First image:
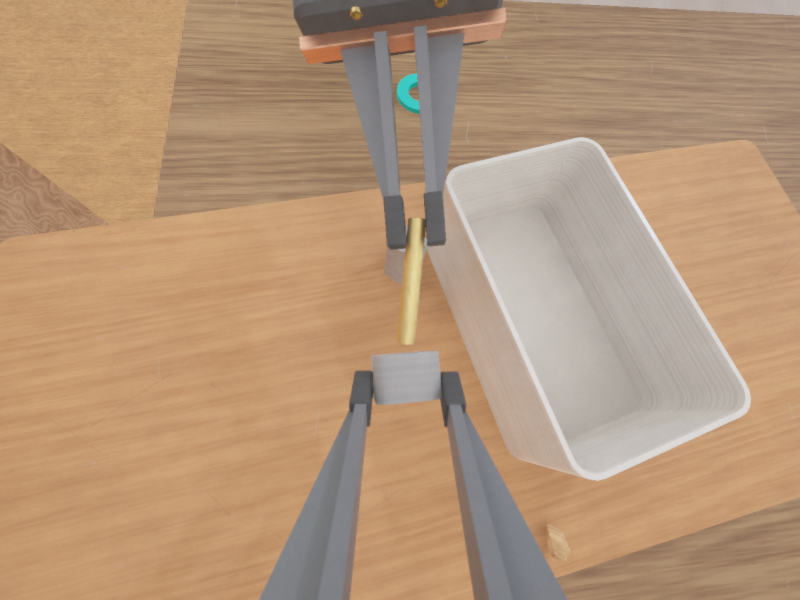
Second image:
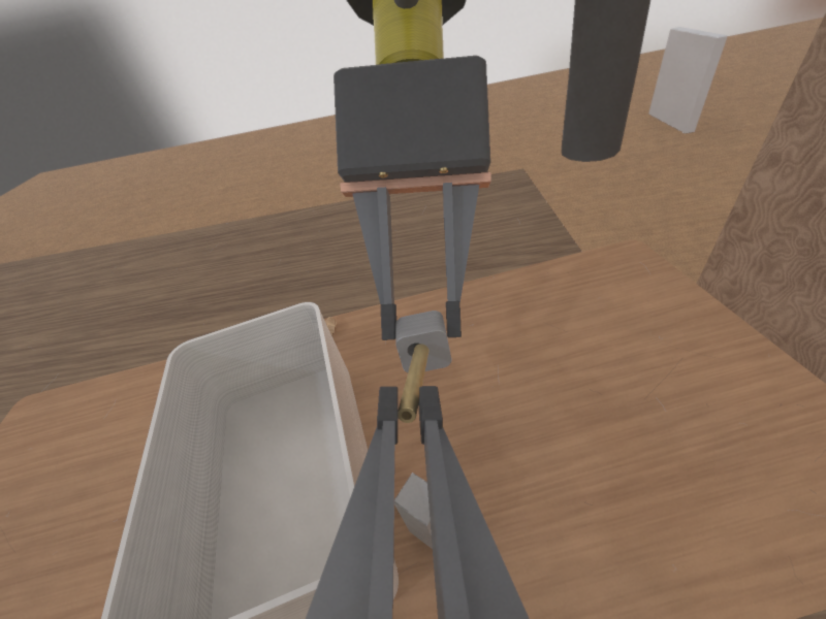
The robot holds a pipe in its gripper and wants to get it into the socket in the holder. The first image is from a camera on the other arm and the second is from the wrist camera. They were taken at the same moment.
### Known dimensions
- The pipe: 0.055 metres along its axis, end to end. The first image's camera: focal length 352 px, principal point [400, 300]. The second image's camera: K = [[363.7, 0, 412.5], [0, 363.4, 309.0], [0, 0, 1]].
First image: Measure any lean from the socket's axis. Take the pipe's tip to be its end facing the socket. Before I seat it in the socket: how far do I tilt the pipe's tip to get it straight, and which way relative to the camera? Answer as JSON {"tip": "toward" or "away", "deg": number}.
{"tip": "toward", "deg": 10.1}

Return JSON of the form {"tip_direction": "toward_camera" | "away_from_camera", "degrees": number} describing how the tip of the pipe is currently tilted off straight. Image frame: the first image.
{"tip_direction": "away_from_camera", "degrees": 10.1}

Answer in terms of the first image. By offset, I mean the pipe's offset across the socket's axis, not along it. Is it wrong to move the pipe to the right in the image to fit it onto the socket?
No

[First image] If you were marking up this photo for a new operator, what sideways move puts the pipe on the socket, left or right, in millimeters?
Right, 3 mm

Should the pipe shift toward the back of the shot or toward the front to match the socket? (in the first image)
Toward the back

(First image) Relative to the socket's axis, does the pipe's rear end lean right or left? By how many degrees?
right, 9.9°
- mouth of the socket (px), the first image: [412, 352]
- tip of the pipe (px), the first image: [405, 342]
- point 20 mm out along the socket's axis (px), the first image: [409, 308]
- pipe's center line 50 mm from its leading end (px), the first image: [416, 230]
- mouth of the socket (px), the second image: [416, 350]
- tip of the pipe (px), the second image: [421, 350]
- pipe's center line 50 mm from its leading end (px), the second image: [408, 408]
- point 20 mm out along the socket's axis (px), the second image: [418, 374]
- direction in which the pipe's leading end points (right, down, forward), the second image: [0.13, -0.39, 0.91]
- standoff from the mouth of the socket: 5 mm
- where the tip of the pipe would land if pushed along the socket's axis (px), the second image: [421, 345]
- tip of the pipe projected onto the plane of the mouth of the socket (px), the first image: [406, 353]
